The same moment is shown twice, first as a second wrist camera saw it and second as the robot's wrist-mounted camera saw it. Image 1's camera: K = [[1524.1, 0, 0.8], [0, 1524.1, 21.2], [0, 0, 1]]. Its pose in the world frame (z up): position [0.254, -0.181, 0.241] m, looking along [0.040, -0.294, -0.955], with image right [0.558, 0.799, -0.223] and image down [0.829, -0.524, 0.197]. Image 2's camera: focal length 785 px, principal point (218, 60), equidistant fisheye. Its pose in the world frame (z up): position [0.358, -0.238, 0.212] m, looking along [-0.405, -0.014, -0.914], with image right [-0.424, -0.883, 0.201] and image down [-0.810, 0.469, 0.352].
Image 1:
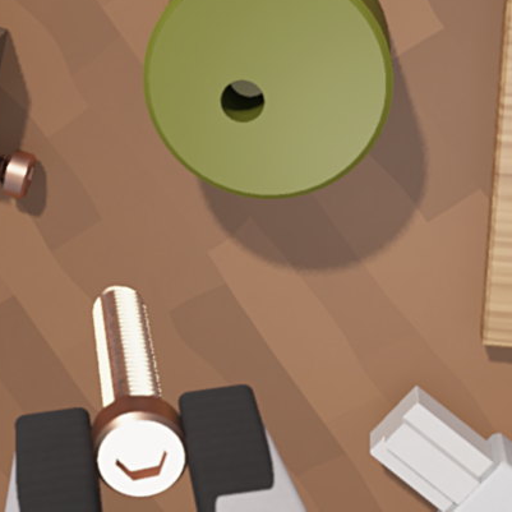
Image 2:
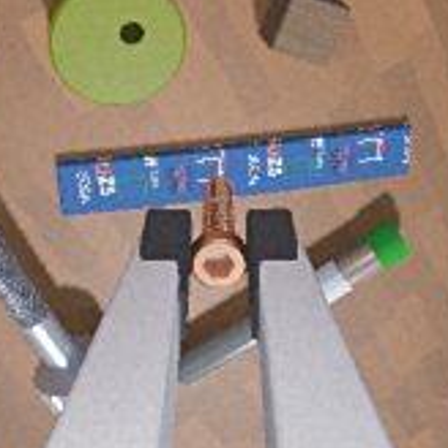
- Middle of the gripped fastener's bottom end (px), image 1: (118, 307)
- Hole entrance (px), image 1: (242, 101)
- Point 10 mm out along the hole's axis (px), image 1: (237, 119)
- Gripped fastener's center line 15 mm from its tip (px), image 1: (130, 388)
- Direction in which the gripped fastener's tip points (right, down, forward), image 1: [0.01, -0.29, 0.96]
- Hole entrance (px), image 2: (132, 33)
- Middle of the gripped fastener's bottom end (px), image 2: (218, 188)
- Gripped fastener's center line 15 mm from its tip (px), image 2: (218, 229)
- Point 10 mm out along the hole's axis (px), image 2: (136, 46)
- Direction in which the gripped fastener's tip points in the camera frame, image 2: [0.00, -0.24, 0.97]
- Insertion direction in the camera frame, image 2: [-0.20, -0.35, 0.91]
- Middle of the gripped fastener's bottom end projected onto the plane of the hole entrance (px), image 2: (156, 33)
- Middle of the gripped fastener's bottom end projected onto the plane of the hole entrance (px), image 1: (200, 103)

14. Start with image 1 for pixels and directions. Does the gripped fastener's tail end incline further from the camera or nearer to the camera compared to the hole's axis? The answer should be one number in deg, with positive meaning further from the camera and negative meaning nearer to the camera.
1

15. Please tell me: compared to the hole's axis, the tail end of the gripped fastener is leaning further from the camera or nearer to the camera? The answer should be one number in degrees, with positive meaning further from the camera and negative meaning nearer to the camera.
1

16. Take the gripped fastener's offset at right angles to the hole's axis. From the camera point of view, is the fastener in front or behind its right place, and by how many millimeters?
Behind, 2 mm

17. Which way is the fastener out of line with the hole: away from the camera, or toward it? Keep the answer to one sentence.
It is out of line away from the camera.

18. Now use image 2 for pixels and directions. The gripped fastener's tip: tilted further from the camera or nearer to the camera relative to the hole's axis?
Further

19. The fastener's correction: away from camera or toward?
Toward the camera.

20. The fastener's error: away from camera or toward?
Away from the camera.
